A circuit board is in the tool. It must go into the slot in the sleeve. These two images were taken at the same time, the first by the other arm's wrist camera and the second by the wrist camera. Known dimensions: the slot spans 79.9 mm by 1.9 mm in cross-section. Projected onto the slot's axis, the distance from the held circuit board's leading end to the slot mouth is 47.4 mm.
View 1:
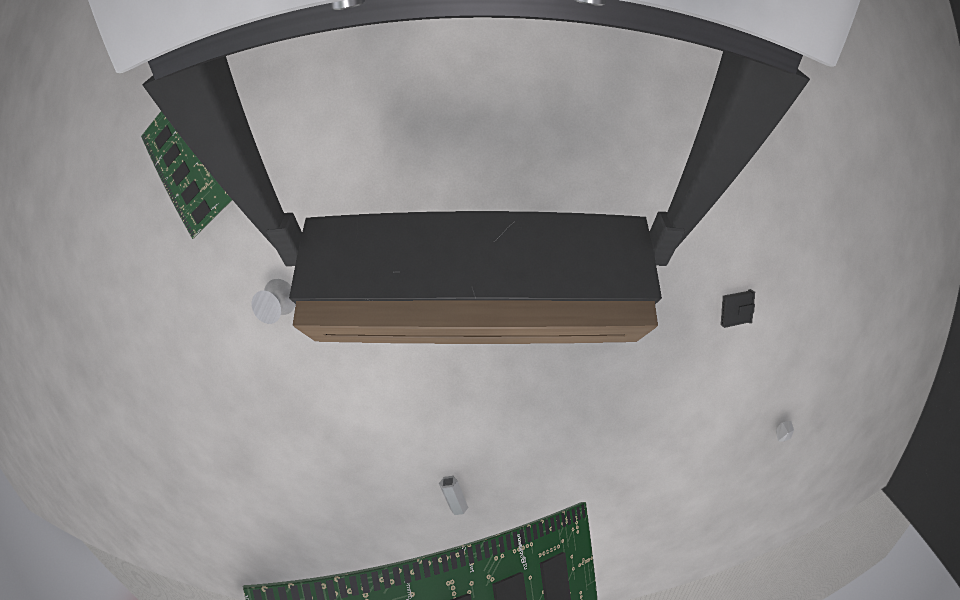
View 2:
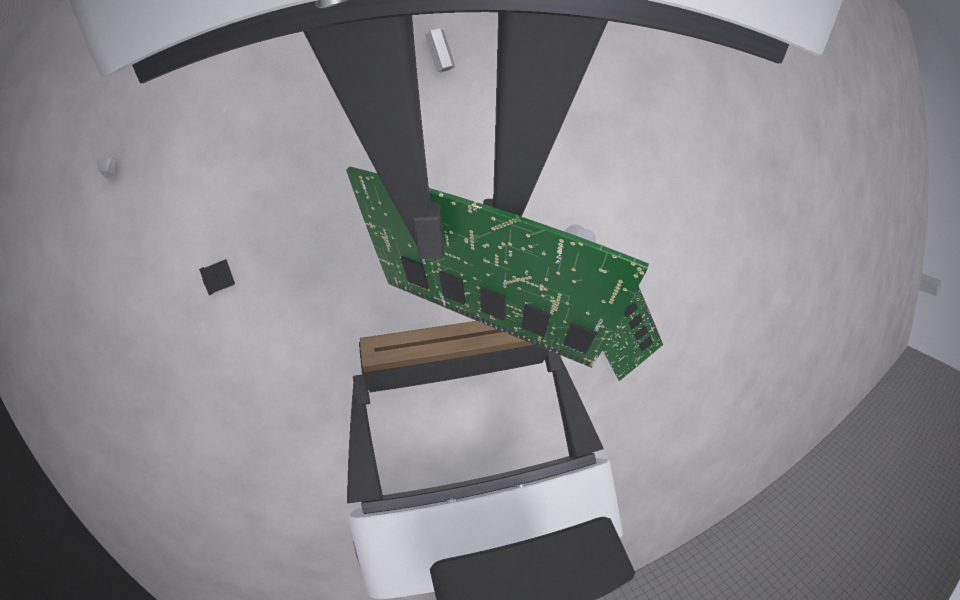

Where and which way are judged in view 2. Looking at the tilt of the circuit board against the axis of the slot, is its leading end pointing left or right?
Right
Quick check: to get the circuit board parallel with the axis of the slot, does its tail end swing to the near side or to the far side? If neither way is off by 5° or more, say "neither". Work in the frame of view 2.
neither
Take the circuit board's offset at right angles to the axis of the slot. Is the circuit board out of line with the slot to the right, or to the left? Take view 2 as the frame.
right
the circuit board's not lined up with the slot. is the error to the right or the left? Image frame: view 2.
to the right
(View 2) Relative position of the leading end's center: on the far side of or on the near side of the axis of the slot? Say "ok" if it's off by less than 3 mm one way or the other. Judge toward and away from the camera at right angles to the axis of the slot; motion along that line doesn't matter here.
Near side
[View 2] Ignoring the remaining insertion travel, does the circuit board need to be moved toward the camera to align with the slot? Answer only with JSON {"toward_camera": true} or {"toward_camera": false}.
{"toward_camera": false}
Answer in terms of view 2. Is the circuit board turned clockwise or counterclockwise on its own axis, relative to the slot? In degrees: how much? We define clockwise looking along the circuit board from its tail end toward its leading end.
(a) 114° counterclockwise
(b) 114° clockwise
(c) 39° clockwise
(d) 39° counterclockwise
c
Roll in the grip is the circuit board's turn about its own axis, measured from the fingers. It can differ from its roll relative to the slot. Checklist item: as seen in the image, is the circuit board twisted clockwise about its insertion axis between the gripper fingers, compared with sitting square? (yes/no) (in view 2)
Yes
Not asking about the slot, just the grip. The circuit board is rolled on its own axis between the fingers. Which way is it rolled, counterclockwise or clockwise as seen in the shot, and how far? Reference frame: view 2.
Clockwise, 28°
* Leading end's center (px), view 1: (457, 547)
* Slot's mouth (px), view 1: (474, 336)
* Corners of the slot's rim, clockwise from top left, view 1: (328, 334), (621, 334), (619, 336), (331, 336)
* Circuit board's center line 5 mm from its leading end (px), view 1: (461, 570)
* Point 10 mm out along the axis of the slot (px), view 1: (473, 375)
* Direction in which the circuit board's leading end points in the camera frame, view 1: [-0.13, -0.94, 0.33]
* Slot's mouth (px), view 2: (458, 336)
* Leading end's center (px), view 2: (484, 322)
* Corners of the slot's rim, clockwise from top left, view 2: (377, 347), (534, 323), (535, 326), (377, 351)
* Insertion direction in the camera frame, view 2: [-0.11, 0.52, 0.84]
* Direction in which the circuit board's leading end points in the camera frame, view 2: [0.02, 0.51, 0.86]
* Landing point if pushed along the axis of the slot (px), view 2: (472, 373)
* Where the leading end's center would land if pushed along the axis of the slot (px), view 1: (459, 312)
